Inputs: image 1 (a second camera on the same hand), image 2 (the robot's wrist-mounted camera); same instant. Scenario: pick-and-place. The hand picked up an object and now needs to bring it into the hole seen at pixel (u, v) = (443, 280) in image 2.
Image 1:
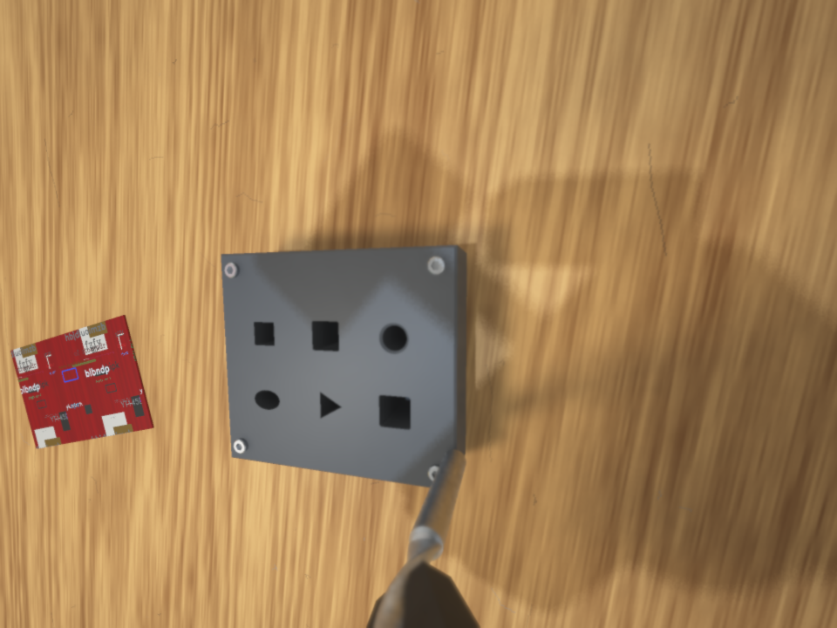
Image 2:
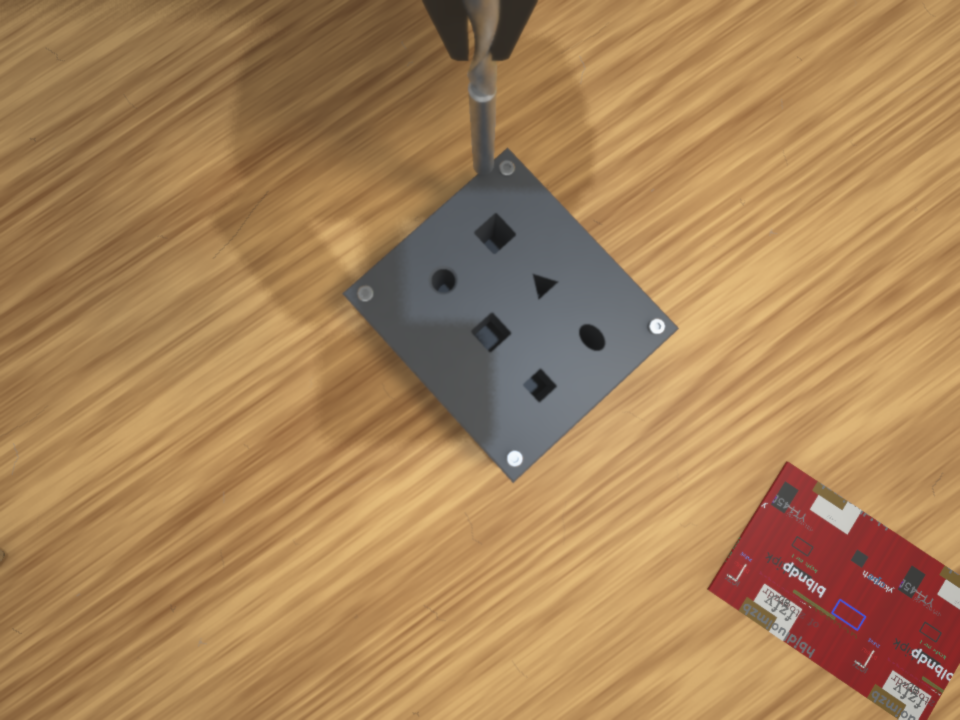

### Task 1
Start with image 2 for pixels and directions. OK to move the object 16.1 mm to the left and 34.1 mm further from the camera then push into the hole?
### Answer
No. That move goes the wrong way. Tilt the object's tail end 2° further from the camera, pivoting on its leading end. Shift the object 16.1 mm to the left and 34.1 mm nearer to the camera. Then guide it straight in.
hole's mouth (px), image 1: [393, 338]
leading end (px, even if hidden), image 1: [455, 459]
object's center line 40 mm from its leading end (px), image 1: [414, 577]
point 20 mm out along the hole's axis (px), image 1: [365, 351]
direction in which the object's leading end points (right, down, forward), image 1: [0.27, -0.04, 0.96]
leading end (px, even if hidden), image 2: [483, 166]
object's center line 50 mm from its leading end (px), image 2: [481, 14]
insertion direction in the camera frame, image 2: [0.00, 0.06, 1.00]
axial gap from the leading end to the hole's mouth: 1.1 mm
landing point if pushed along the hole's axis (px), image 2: [483, 168]
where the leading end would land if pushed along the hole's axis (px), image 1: [455, 457]
